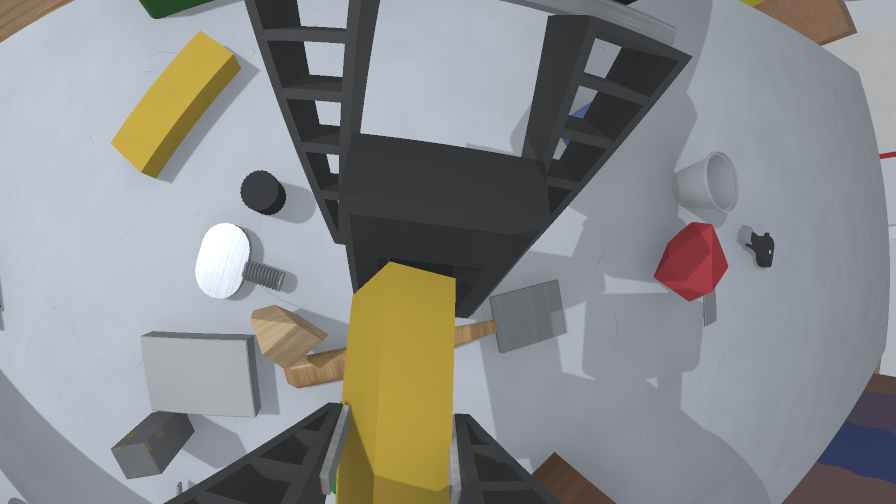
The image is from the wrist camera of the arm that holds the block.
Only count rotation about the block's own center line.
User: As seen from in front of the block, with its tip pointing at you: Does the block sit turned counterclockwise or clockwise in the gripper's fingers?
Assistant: counterclockwise
